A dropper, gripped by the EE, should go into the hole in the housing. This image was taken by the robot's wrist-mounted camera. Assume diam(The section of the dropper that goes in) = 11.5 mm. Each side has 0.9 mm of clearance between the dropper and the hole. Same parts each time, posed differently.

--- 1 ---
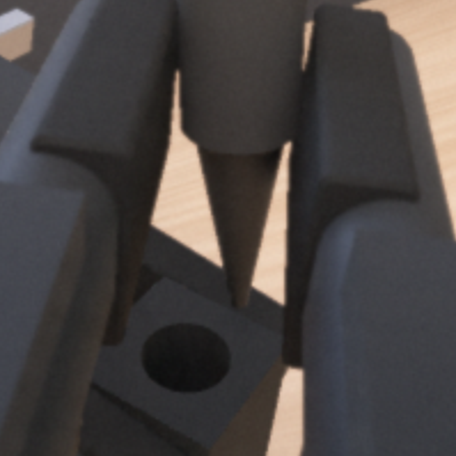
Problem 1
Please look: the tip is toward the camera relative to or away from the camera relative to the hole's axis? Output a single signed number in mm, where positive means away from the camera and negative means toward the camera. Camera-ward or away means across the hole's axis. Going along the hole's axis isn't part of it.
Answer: -1.1

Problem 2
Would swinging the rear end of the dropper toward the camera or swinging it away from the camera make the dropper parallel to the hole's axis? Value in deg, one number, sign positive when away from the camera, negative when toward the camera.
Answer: -3
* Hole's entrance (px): (186, 356)

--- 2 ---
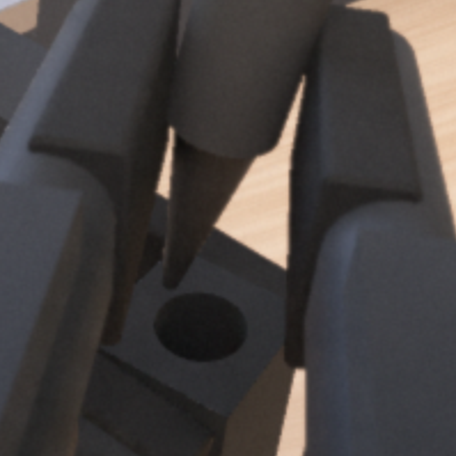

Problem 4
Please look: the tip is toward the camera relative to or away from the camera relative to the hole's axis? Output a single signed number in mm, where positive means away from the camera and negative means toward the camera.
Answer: 1.6

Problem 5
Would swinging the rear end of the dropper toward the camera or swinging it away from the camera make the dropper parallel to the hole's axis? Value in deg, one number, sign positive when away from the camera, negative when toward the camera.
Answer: 1
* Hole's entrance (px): (201, 325)

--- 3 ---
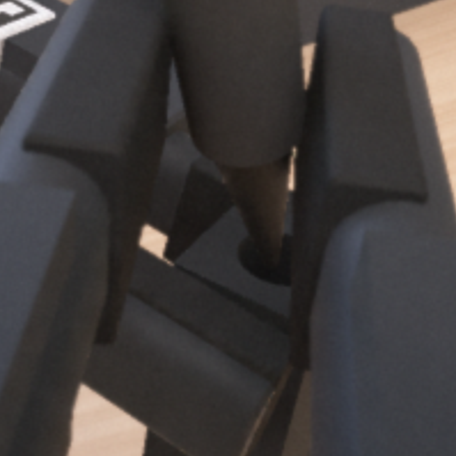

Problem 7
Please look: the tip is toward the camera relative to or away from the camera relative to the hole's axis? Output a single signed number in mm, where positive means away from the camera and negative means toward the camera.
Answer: -6.8

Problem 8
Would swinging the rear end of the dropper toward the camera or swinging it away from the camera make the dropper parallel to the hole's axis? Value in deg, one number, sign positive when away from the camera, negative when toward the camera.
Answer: 18
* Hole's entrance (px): (279, 257)
